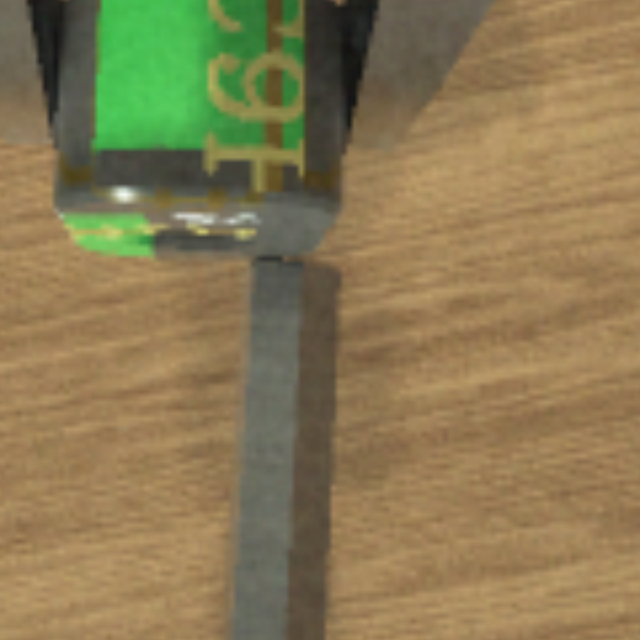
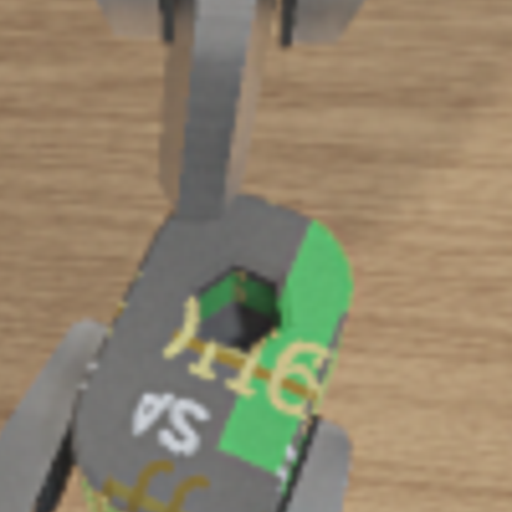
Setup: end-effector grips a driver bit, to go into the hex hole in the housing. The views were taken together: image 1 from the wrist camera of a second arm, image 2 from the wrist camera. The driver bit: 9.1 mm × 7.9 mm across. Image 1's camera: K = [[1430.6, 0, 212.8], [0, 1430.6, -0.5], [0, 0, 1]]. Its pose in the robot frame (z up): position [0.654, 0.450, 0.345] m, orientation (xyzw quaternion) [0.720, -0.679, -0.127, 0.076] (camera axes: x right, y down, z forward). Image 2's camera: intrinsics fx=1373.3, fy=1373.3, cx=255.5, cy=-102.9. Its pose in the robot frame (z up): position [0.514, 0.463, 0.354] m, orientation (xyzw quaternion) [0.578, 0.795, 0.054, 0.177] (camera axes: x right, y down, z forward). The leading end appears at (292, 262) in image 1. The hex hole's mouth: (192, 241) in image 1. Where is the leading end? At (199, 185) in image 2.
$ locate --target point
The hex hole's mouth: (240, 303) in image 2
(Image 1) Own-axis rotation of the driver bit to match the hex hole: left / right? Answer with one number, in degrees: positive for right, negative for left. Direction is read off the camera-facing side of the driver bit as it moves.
21
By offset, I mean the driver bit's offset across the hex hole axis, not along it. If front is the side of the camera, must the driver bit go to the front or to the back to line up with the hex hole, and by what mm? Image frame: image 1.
To the front, 10 mm.
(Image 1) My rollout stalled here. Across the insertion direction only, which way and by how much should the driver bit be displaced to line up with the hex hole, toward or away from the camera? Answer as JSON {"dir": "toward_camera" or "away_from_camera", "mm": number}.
{"dir": "toward_camera", "mm": 10}
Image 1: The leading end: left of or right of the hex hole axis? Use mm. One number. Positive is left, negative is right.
-9
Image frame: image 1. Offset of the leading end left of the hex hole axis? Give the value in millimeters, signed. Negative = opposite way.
-9
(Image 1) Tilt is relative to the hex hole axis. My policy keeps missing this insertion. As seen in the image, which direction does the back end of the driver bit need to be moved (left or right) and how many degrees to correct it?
Right, 3 degrees
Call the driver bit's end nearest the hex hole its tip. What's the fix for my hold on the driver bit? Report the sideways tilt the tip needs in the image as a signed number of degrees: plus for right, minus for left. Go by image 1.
-3°
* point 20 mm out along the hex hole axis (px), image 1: (187, 494)
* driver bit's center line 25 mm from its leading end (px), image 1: (277, 557)
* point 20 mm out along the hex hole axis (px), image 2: (247, 221)
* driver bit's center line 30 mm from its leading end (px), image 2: (217, 43)
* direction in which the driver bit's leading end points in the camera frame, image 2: [-0.09, 0.59, 0.80]
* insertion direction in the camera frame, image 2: [-0.04, 0.61, 0.79]
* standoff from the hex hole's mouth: 0 mm
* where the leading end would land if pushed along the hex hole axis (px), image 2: (199, 187)
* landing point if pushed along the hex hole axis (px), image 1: (292, 258)
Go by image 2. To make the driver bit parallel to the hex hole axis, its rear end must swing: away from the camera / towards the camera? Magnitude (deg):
away, 1 degree
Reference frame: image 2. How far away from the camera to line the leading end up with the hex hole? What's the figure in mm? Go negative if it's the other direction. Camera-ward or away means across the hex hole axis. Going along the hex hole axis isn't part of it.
-13
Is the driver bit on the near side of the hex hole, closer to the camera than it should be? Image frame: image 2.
No
